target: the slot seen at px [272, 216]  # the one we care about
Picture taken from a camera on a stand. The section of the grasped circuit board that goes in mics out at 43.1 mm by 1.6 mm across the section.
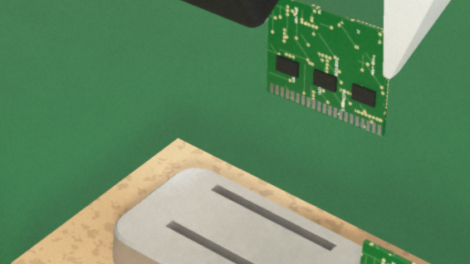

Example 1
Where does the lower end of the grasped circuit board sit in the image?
(324, 112)

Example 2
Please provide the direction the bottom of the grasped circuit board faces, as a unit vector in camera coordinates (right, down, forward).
[0.04, 0.84, 0.54]

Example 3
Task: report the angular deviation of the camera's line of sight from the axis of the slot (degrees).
51°

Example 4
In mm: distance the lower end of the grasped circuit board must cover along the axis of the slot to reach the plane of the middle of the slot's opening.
29 mm

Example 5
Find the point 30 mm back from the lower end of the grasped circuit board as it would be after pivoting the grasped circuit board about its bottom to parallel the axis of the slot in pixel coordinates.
(335, 32)

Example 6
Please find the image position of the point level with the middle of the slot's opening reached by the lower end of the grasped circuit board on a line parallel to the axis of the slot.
(314, 184)

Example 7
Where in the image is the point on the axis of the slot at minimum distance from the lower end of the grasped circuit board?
(281, 143)

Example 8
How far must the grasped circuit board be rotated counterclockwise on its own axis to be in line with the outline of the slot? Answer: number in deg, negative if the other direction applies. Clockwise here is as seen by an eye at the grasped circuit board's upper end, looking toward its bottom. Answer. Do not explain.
1

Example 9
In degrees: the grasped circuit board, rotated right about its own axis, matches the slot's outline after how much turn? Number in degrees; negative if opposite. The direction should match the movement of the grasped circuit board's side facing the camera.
1

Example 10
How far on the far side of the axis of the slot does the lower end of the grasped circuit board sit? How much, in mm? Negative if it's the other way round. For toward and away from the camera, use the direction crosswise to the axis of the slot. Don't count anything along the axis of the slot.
19

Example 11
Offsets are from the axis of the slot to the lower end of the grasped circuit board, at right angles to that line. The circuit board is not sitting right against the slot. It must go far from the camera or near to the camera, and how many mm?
Near to the camera, by 19 mm.

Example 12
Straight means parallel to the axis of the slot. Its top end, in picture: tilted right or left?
left

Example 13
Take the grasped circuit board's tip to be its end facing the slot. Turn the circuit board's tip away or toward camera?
away

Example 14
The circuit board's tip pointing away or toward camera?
toward
